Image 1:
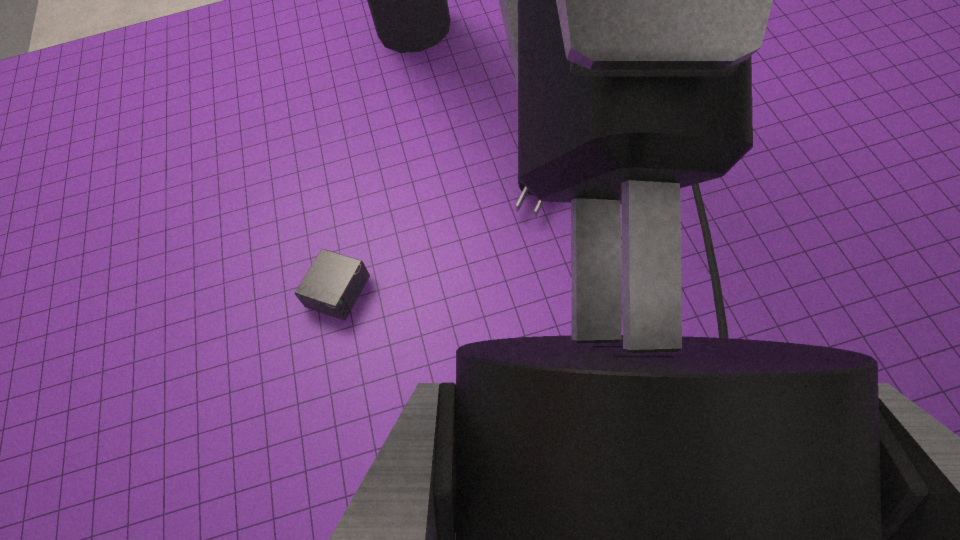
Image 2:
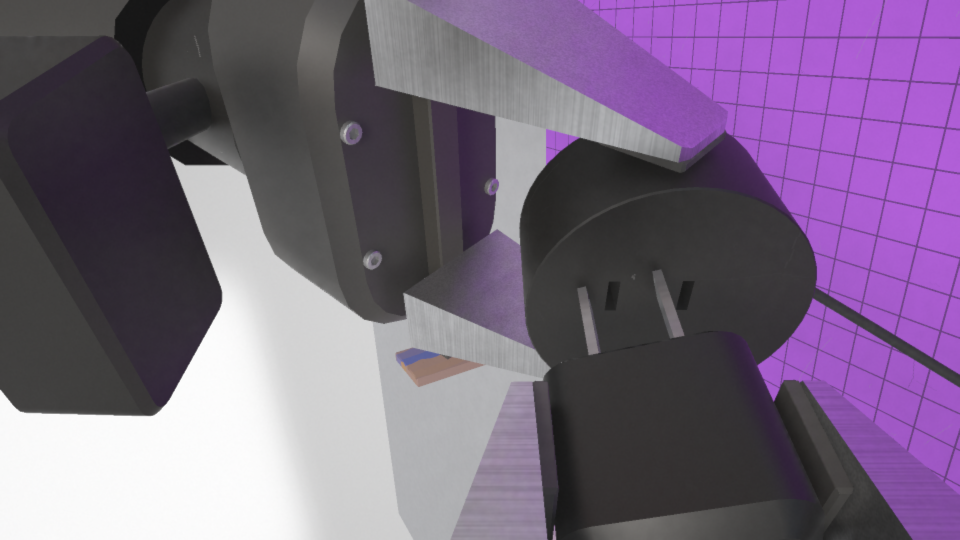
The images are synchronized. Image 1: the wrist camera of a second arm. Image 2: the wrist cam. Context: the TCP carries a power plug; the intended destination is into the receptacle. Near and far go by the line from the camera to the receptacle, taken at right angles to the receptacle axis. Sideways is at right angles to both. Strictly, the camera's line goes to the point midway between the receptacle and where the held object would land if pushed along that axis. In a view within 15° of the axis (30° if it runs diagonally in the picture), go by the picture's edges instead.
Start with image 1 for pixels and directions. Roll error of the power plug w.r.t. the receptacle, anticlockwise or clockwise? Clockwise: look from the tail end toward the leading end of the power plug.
Anticlockwise
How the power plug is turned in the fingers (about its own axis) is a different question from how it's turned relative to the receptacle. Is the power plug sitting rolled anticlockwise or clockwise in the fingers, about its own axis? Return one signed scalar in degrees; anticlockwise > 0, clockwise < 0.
17
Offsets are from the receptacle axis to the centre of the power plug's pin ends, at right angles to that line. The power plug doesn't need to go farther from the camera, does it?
Yes, it does.
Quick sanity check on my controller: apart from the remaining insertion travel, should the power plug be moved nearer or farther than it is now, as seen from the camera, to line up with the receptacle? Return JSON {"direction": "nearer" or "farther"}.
{"direction": "farther"}
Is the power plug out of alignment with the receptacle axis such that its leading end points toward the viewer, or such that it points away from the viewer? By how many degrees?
0°
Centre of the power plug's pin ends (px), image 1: (622, 346)
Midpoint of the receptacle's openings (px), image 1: (629, 351)
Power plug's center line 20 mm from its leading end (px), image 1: (620, 177)
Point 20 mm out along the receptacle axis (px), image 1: (627, 193)
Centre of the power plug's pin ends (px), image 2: (621, 290)
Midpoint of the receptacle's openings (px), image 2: (648, 295)
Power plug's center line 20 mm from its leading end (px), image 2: (644, 381)
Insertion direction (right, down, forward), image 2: [0.01, -0.63, 0.77]
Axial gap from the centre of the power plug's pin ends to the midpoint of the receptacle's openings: 1.0 mm
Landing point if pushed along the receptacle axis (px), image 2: (620, 287)
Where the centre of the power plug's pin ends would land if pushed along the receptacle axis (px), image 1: (622, 355)
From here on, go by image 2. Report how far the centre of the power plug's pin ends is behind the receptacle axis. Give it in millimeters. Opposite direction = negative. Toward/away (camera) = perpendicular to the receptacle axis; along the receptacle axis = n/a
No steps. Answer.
-3.7
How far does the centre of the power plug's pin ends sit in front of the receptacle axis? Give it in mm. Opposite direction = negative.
3.7
